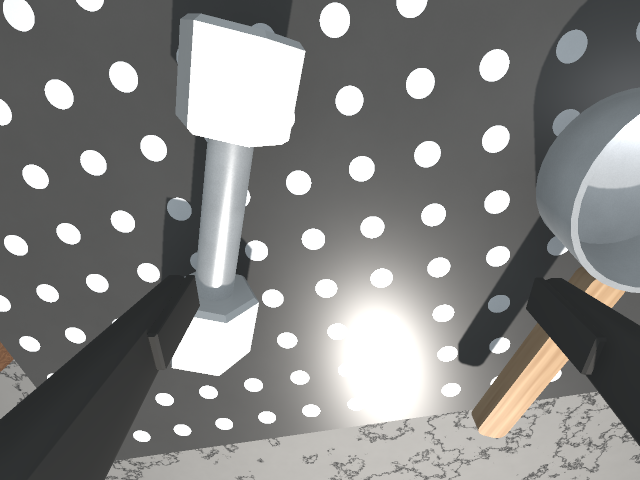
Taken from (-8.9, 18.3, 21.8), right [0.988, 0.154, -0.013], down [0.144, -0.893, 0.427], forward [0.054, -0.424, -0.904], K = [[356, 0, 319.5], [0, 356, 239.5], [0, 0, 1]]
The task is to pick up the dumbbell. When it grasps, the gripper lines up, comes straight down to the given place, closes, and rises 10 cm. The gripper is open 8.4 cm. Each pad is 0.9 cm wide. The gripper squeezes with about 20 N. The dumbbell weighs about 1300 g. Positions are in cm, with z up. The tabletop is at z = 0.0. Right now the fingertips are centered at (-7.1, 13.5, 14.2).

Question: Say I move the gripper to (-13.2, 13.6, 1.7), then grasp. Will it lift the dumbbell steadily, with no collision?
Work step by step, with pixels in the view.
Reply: Open fingertips: (161, 150) and (310, 150)
Their height above the table: 1.7 cm
Way in: clear.
The fingers overlap it by 2.0 cm from their tips.
Width at the pads: 2.6 cm
Once gripped, the pads press on it about 10° from head-on.
Weight: about 1300 g
Center of mass: (222, 219), 3.9 cm horizontally from the middle of where it's gripped
That's more twist than the pads can resist.
Answer: No
